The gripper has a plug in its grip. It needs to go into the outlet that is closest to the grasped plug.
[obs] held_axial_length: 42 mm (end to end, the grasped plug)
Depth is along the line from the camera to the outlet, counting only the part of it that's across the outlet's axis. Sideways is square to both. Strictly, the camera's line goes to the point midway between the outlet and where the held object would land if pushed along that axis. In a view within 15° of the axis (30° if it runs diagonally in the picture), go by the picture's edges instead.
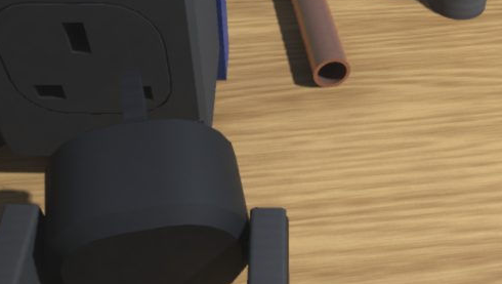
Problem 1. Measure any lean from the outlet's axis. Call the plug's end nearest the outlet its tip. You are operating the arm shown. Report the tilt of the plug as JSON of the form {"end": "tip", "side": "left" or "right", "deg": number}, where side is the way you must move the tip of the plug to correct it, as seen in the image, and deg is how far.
{"end": "tip", "side": "right", "deg": 12}
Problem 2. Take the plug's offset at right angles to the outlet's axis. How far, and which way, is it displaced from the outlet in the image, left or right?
13.7 mm right
